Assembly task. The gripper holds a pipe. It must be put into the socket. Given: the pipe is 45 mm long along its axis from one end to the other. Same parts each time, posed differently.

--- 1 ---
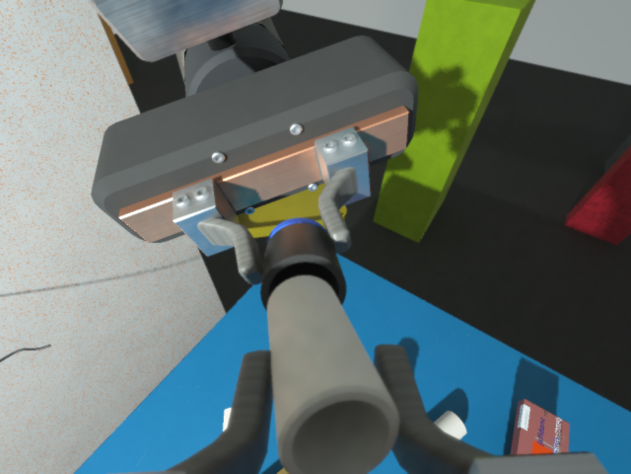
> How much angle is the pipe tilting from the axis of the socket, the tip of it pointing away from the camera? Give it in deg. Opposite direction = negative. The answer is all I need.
+6.5
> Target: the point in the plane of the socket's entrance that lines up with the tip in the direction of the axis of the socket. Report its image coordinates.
(301, 299)

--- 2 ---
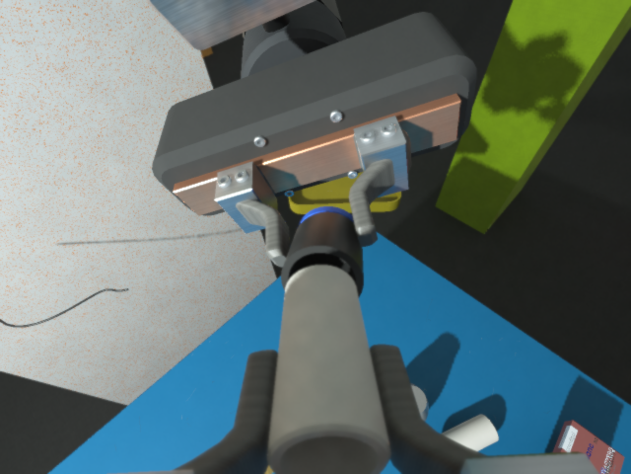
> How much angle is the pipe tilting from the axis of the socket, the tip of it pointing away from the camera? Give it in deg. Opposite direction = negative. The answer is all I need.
-0.2
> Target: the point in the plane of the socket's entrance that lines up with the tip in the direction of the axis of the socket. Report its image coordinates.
(323, 277)

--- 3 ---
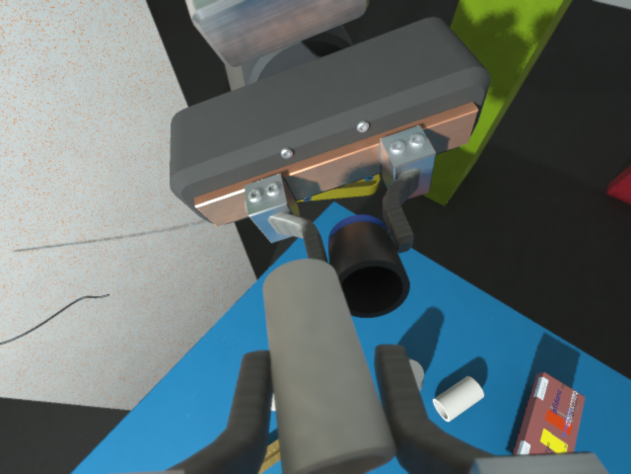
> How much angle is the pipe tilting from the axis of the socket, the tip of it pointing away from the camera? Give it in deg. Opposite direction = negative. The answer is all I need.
-11.7
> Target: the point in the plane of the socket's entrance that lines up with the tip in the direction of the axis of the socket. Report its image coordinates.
(301, 258)
